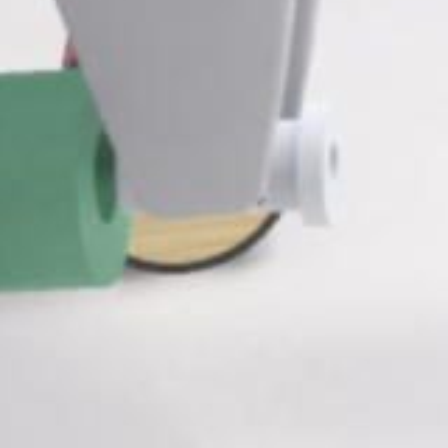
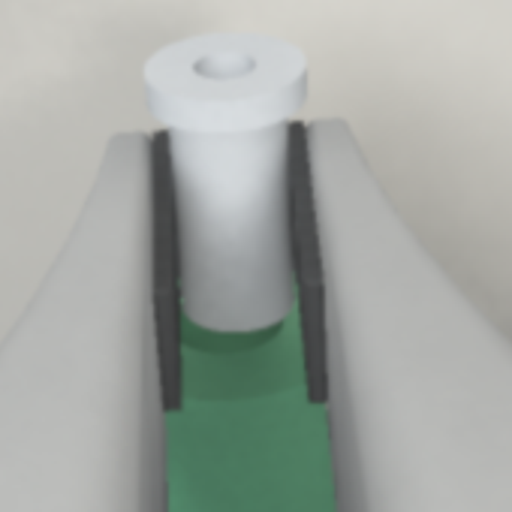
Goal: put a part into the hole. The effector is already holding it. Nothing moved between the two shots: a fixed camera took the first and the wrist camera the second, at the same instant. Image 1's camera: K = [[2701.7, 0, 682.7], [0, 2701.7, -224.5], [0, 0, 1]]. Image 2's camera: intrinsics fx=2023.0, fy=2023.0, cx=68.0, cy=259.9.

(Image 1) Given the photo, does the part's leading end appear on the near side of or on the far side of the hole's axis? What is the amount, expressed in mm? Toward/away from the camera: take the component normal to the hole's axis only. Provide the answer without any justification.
1.0 mm to the near side
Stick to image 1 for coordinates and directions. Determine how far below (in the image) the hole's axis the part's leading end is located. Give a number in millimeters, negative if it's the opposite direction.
-0.6
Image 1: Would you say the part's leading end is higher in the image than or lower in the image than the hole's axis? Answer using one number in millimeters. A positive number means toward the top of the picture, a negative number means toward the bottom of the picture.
0.6
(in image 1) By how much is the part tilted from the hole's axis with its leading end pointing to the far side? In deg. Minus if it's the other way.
-0.3
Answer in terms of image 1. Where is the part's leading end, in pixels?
(127, 168)
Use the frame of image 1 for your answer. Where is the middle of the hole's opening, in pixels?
(106, 176)
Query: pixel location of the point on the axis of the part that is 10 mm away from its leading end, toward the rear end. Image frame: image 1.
(255, 166)
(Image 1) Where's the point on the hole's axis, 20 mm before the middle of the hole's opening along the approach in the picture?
(361, 163)
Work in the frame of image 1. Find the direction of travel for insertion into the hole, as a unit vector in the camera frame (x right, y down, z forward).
[-1.00, 0.06, 0.04]
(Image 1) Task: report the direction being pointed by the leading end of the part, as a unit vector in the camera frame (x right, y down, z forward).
[-1.00, 0.02, 0.04]
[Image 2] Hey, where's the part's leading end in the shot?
(238, 301)
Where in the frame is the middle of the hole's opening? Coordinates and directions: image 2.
(225, 320)
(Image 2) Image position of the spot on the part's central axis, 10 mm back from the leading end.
(229, 158)
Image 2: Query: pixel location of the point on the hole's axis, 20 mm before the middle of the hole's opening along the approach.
(207, 34)
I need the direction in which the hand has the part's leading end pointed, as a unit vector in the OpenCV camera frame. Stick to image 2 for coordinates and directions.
[0.09, 0.86, 0.50]
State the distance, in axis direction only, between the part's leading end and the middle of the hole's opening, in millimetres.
1.9
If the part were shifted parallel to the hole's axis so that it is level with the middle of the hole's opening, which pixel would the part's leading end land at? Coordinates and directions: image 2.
(239, 326)
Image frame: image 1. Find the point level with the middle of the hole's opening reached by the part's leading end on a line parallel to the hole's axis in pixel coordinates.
(102, 169)
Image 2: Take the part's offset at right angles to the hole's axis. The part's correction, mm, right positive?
-0.8 mm
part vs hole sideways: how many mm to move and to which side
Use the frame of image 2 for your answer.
0.8 mm, left
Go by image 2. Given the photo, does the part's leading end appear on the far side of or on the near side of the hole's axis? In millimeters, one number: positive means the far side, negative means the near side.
-0.8
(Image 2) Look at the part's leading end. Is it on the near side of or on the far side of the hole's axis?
near side
